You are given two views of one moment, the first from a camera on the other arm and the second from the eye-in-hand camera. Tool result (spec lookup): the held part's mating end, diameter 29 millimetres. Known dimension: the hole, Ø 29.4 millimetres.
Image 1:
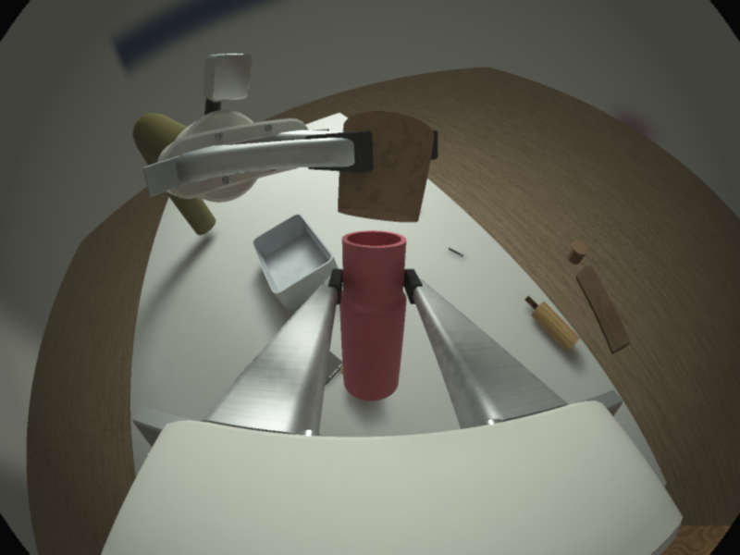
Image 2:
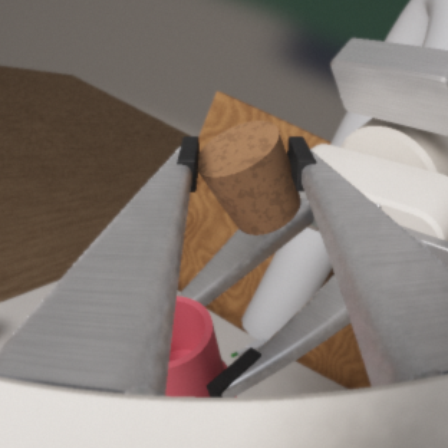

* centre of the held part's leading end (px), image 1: [377, 216]
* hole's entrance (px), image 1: [374, 238]
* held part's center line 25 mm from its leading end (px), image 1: [386, 144]
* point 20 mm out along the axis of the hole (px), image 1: [374, 200]
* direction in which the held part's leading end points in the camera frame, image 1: [-0.12, 0.99, 0.12]
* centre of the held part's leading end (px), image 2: [267, 209]
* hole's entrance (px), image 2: [163, 330]
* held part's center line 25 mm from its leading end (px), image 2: [241, 157]
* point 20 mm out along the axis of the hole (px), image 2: [148, 288]
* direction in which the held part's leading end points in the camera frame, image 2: [0.40, 0.78, 0.48]
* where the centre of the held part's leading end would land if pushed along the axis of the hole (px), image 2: [272, 254]
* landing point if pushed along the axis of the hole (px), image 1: [376, 278]
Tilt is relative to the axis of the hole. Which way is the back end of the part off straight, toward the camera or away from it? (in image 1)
Away from the camera, by 17°.
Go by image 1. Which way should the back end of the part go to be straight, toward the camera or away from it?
Toward the camera, by 17°.
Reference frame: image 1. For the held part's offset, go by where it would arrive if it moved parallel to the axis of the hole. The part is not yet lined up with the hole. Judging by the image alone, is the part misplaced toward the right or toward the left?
Toward the right
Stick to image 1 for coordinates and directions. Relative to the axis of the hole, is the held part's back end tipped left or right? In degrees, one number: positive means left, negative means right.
-6
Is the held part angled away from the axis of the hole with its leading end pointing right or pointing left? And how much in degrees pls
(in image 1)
left, 6°
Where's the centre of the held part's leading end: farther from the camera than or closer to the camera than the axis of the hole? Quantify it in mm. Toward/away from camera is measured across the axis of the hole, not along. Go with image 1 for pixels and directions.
closer, 54.1 mm
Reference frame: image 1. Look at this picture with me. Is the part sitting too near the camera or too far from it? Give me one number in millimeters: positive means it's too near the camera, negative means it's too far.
+54.1 mm
